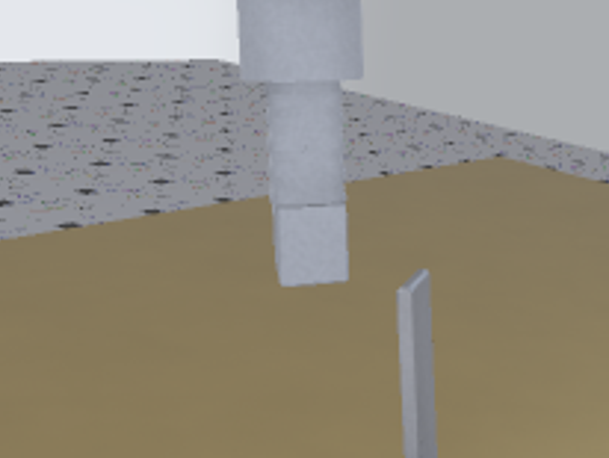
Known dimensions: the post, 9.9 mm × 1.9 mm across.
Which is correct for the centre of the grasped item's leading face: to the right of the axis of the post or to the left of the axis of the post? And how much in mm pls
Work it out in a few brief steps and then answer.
Leading end at (310, 271), post at (413, 278)
Gap along the axis ≈ 0.5 mm
Pushed straight on, it lands at (311, 274)
Its miss has a component of 101.9 px to the left
Scale that way ≈ 8.08 px/mm
Offset = 101.9 / 8.08 = 12.6 mm
=> Left, 12.6 mm
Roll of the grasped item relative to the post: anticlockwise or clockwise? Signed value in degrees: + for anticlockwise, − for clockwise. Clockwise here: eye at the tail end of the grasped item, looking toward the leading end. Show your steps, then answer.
Across its leading end, its midline runs from (277, 274) to (343, 268)
Matched to the post, that would run from (279, 271) to (341, 271)
So it's rolled about 23° anticlockwise
=> 23
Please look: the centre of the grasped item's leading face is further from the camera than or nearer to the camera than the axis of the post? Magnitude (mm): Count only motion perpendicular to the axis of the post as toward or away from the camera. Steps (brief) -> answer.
Leading end at (310, 271), post at (413, 278)
Gap along the axis ≈ 0.5 mm
Pushed straight on, it lands at (311, 274)
Its miss has a component of 11.5 px further from the camera
Scale that way ≈ 2.02 px/mm
Offset = 11.5 / 2.02 = 5.7 mm
=> Further, 5.7 mm
